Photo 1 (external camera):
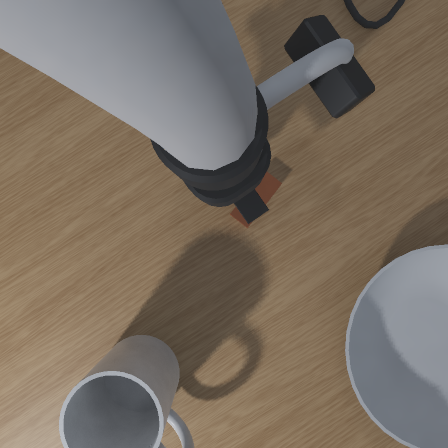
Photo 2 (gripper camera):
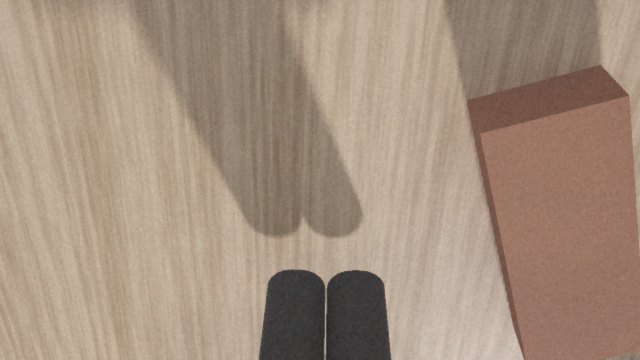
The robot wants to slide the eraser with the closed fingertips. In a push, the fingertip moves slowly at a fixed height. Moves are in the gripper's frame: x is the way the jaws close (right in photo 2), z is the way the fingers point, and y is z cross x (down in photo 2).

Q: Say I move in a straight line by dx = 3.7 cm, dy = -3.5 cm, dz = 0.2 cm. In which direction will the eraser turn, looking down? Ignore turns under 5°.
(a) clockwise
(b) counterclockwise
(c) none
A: a
